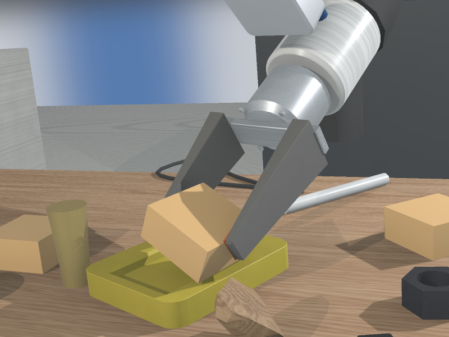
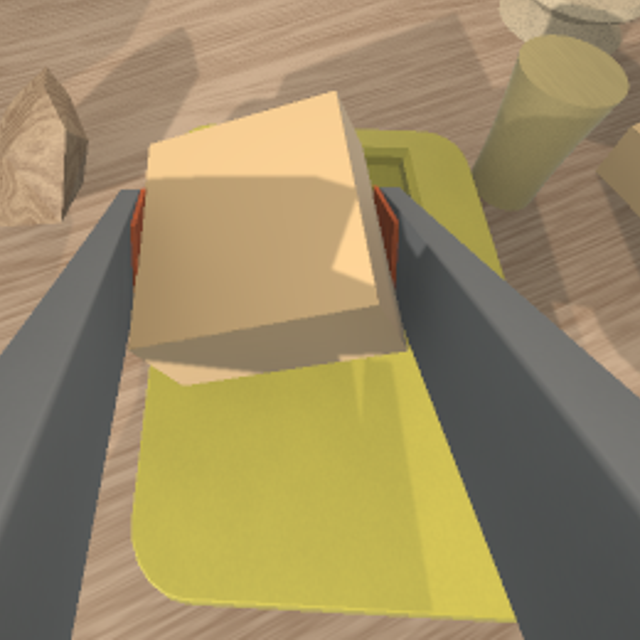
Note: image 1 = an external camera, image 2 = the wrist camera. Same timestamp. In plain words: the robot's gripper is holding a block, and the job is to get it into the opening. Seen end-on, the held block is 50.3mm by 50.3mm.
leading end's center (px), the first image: (196, 244)

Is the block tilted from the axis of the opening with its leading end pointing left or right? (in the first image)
left

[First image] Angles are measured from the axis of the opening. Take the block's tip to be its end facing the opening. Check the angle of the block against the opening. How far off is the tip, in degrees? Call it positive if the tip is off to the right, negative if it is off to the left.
-16°
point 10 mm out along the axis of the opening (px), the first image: (167, 250)
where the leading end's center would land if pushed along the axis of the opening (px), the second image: (276, 278)

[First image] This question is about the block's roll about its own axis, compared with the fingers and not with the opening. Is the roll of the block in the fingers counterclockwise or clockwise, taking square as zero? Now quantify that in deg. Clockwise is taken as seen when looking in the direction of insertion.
0°
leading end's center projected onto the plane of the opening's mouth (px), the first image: (198, 262)

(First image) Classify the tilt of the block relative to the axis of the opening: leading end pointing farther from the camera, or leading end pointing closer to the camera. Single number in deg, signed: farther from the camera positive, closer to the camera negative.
19

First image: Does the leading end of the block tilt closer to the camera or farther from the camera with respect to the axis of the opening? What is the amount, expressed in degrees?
19° farther
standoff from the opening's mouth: 12 mm
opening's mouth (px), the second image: (321, 232)
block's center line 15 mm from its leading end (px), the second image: (257, 228)
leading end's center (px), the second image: (280, 256)
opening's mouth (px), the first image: (169, 265)
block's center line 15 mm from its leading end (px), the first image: (201, 226)
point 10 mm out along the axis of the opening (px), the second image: (326, 213)

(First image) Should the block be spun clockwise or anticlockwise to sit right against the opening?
clockwise

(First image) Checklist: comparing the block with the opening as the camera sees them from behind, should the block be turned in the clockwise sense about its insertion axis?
Yes
